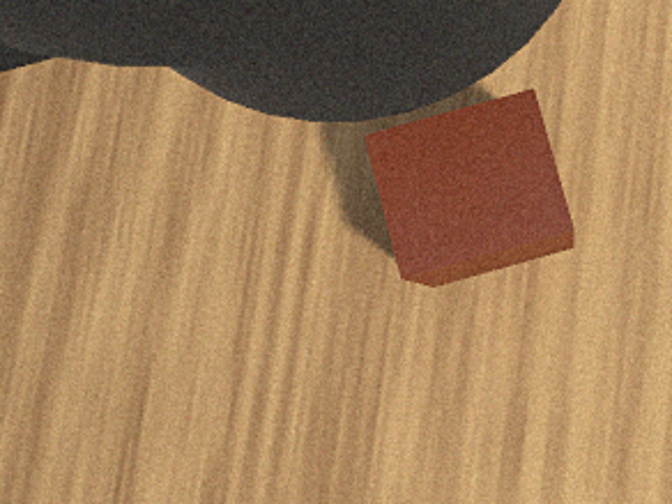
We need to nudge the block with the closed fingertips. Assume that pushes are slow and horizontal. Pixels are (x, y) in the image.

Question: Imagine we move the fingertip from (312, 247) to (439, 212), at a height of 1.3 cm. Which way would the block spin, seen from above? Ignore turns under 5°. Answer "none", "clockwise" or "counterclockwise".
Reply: none
